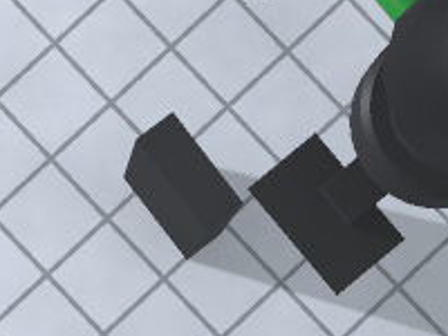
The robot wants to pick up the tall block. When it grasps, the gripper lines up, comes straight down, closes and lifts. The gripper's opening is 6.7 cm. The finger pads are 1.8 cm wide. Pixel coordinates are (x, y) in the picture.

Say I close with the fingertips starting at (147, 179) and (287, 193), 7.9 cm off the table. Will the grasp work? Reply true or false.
false
